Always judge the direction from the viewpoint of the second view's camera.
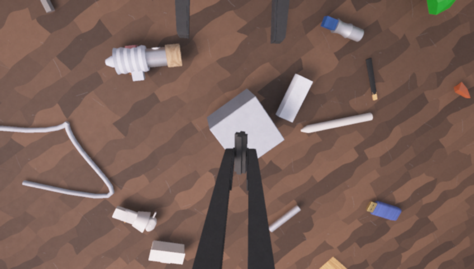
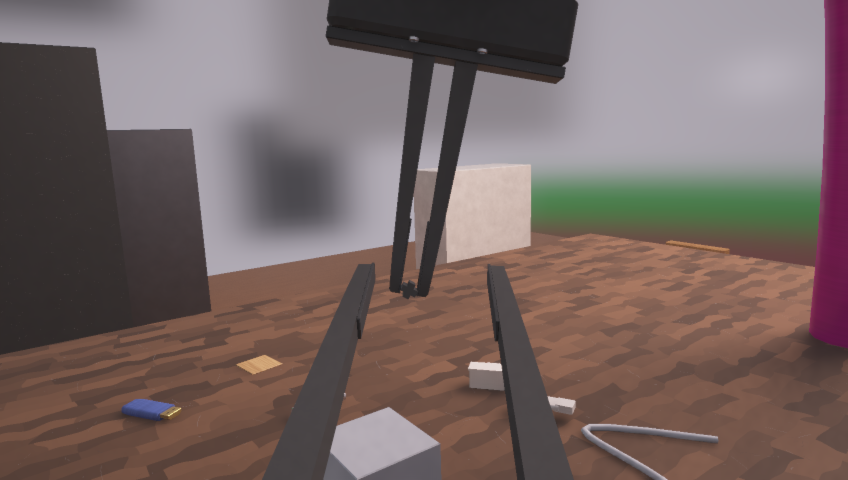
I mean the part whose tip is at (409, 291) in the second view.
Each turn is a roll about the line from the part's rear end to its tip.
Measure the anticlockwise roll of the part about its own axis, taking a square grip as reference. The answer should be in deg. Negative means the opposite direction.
-17.7
